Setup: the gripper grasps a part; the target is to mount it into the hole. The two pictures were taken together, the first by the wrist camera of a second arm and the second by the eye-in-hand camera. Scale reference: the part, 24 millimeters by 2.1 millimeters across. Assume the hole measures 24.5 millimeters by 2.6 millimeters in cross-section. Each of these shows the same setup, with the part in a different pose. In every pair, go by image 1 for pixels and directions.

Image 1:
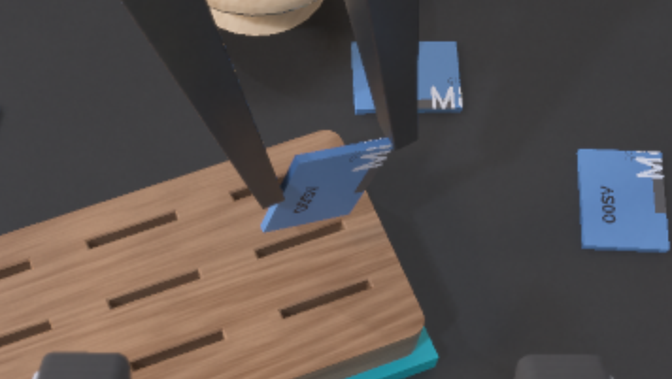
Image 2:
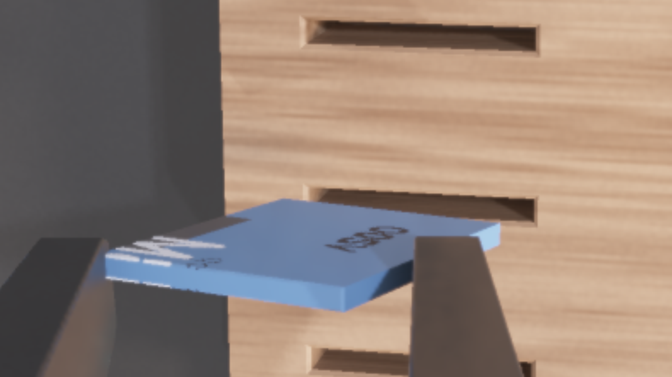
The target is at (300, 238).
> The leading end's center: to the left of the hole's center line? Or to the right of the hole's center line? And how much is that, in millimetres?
right, 1 mm

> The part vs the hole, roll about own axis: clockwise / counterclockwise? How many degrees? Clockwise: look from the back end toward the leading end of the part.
0 deg

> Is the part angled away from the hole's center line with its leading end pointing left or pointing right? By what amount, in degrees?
left, 15 deg

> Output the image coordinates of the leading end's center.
(305, 220)

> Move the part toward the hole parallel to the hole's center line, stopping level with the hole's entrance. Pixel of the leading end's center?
(304, 244)

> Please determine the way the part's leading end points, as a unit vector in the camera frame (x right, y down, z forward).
[-0.26, 0.31, 0.91]

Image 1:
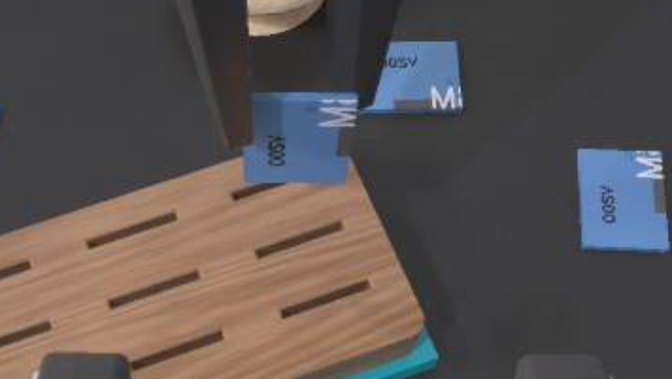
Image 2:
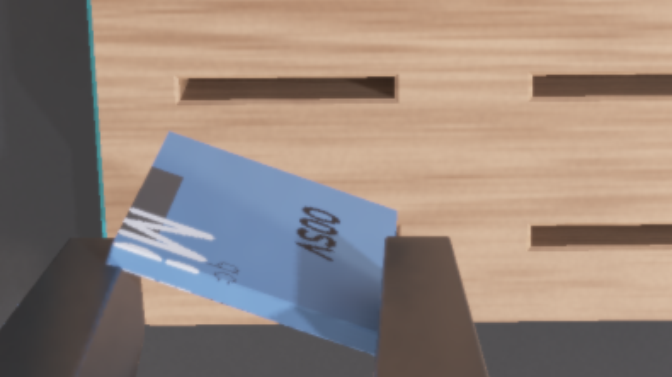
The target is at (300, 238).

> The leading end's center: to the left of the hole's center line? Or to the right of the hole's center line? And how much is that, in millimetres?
left, 2 mm

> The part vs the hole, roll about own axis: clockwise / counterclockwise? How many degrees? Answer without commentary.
clockwise, 21 deg

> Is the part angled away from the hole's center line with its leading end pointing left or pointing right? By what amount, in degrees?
left, 1 deg

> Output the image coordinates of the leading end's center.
(294, 179)

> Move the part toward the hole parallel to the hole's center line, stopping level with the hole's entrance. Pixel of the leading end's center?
(293, 234)

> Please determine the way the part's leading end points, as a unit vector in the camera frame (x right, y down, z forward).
[-0.02, 0.32, 0.95]

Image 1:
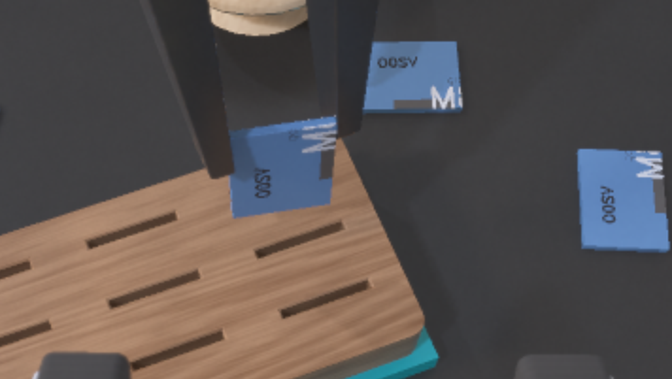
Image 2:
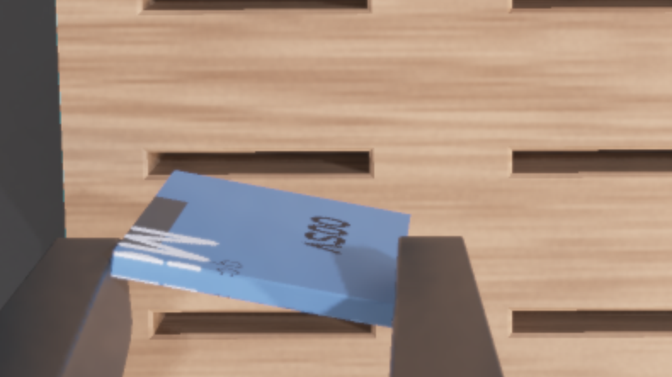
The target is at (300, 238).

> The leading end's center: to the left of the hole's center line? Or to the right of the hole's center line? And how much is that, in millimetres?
left, 5 mm

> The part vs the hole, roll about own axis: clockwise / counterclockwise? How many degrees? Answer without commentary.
clockwise, 11 deg

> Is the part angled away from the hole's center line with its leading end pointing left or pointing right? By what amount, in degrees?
0 deg

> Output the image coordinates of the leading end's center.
(281, 208)

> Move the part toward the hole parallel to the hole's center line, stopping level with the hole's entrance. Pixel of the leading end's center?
(281, 243)

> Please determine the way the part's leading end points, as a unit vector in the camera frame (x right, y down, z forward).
[-0.01, 0.35, 0.94]

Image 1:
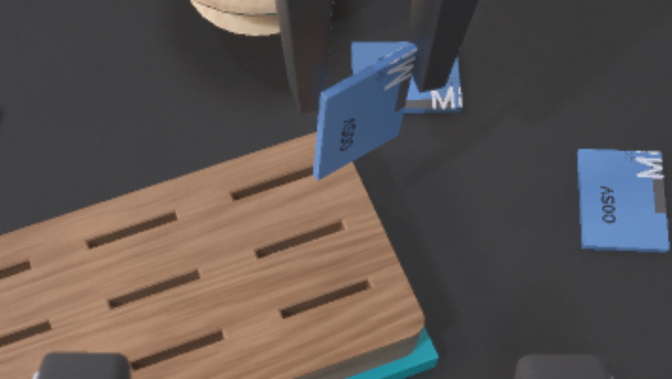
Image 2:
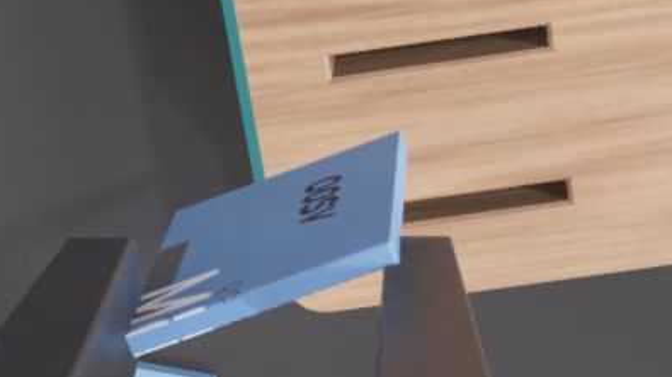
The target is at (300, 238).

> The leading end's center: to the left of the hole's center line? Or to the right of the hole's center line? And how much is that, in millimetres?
right, 12 mm

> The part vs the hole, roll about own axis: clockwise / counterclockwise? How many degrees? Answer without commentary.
counterclockwise, 13 deg

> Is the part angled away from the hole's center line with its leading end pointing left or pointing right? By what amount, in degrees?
left, 1 deg

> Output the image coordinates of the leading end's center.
(355, 155)

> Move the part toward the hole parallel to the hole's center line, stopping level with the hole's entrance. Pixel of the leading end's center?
(349, 203)

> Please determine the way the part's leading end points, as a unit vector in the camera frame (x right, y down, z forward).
[-0.03, 0.33, 0.94]

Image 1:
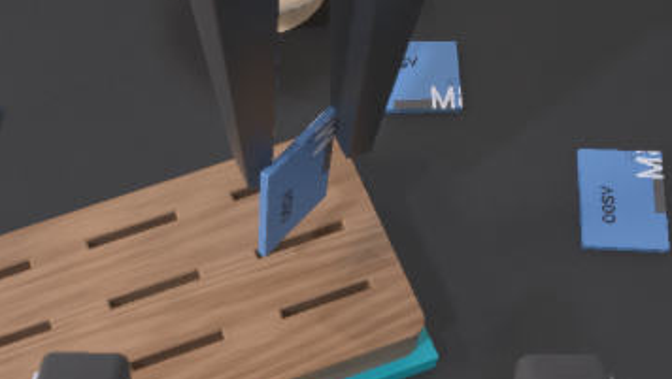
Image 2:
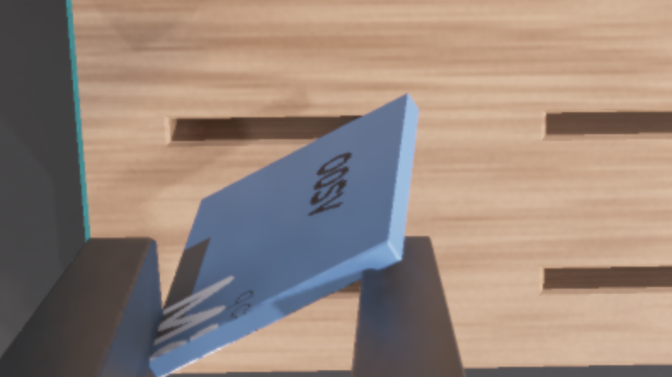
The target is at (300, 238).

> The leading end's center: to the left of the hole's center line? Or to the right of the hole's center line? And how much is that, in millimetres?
left, 2 mm

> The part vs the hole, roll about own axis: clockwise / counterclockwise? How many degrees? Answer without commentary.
counterclockwise, 29 deg

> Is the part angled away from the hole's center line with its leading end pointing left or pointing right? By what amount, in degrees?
left, 2 deg

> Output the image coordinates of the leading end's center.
(292, 223)

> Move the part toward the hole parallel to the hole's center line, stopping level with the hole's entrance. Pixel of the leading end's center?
(292, 249)

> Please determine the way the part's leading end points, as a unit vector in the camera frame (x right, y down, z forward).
[-0.04, 0.40, 0.92]

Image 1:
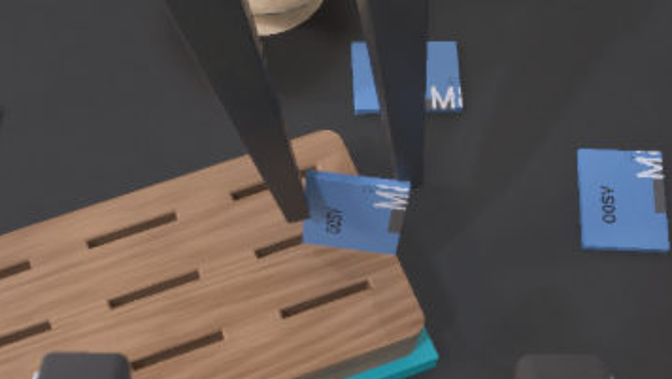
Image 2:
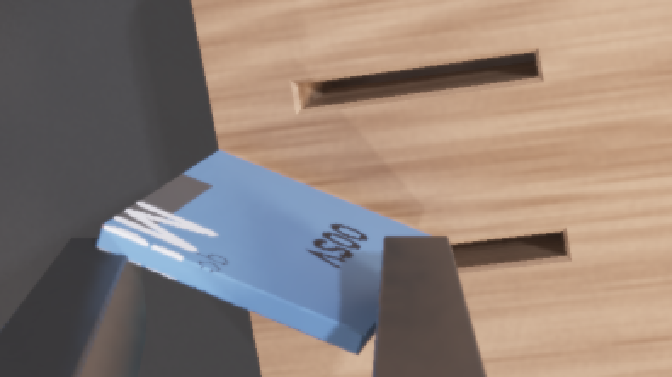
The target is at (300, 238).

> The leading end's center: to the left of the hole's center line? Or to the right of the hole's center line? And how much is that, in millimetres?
right, 13 mm

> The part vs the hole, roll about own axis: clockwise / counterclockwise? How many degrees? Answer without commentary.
clockwise, 29 deg

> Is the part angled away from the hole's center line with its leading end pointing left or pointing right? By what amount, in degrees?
0 deg

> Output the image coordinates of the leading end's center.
(349, 245)

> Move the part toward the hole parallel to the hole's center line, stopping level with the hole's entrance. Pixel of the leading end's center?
(348, 250)

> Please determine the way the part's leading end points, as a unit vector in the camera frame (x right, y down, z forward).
[0.00, 0.32, 0.95]
